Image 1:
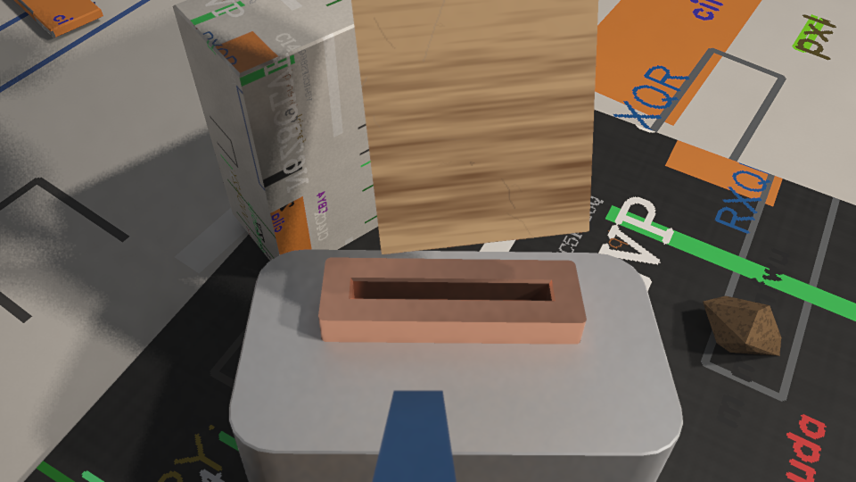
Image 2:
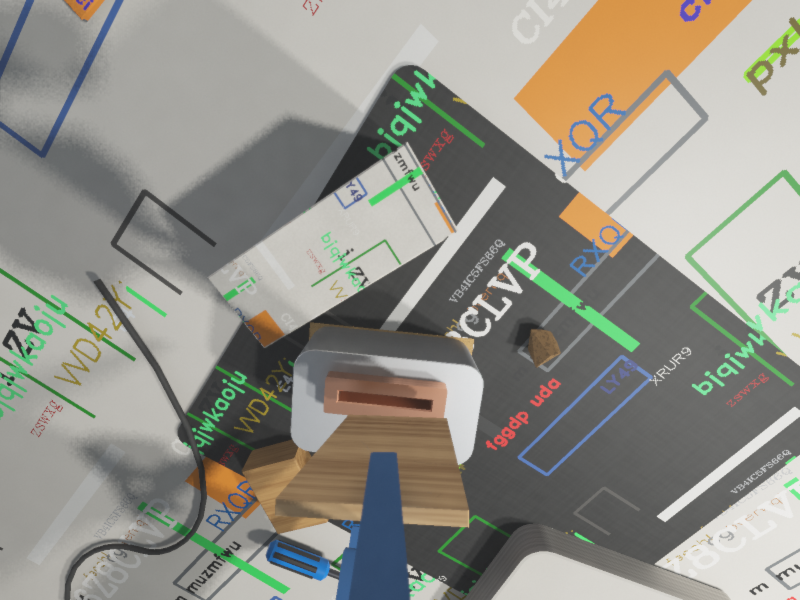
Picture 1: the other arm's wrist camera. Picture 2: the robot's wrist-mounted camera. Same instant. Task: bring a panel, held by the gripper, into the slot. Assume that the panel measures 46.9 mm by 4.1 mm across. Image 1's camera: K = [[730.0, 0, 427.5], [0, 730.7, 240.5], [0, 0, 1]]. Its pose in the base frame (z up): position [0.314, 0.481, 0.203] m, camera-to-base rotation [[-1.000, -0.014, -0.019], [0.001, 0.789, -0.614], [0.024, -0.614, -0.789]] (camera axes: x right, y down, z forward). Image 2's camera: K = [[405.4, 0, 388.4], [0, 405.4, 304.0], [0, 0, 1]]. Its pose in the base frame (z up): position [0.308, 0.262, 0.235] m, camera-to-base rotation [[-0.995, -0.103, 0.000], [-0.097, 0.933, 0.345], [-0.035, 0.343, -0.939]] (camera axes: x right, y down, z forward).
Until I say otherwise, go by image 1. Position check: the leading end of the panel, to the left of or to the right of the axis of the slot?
right
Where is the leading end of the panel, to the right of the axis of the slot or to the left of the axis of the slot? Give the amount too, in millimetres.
right, 6.6 mm
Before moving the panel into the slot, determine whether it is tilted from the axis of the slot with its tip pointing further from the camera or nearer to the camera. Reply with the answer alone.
nearer
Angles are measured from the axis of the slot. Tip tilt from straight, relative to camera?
15° toward the camera.
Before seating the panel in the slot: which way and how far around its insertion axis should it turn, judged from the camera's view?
clockwise 6°
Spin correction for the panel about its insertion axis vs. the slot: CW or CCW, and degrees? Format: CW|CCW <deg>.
CW 6
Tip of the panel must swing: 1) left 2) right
1
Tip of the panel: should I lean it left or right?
Left.
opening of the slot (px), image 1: (451, 289)
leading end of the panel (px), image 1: (484, 239)
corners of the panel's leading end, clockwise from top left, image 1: (380, 246), (583, 223), (589, 231), (381, 255)
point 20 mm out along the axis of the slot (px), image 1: (456, 230)
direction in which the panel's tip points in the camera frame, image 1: [0.07, 0.87, 0.49]
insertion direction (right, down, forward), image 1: [-0.02, 0.71, 0.71]
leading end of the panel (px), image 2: (397, 420)
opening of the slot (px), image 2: (384, 401)
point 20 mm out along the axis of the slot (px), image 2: (383, 420)
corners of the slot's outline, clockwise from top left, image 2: (338, 391), (432, 400), (430, 410), (337, 401)
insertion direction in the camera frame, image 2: [0.02, -0.22, 0.97]
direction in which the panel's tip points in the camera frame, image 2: [0.09, 0.05, 0.99]
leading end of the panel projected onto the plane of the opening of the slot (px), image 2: (397, 403)
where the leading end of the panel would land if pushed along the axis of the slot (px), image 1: (478, 291)
